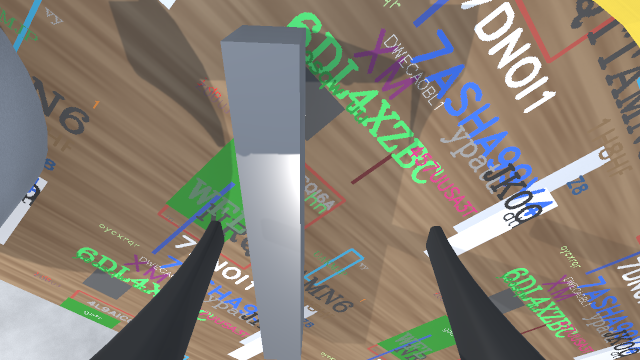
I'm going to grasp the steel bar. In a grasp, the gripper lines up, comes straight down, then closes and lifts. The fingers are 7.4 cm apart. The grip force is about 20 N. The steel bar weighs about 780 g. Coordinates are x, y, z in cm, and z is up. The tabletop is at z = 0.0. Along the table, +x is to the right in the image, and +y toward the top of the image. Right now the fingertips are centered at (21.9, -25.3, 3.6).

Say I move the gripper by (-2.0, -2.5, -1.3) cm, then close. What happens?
It's held firmly, and lifts cleanly.

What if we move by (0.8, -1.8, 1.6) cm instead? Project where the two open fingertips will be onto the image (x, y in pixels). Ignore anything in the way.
(240, 301) and (452, 307)

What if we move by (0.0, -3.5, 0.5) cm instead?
(234, 300) and (414, 305)
